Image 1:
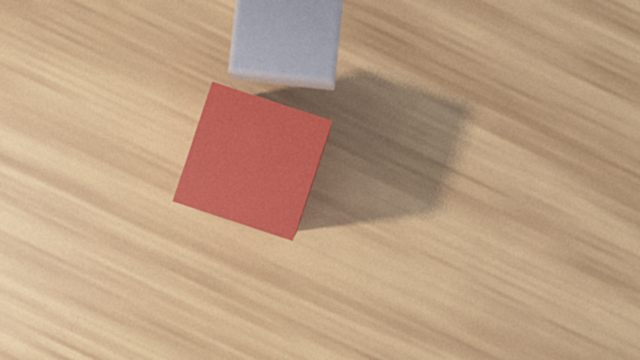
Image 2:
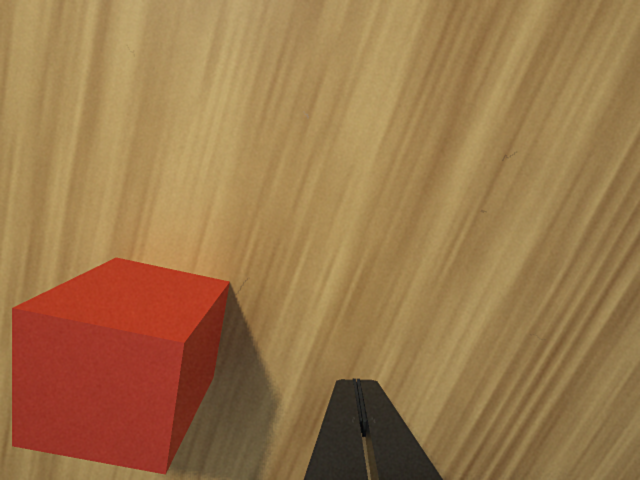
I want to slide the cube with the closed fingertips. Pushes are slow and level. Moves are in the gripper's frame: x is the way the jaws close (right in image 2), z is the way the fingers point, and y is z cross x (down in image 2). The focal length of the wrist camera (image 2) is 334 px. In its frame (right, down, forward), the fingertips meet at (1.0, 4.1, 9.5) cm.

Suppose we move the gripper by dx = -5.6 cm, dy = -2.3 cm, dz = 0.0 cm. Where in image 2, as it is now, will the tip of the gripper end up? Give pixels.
(151, 307)

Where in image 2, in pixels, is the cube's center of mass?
(137, 351)

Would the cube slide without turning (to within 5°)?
No
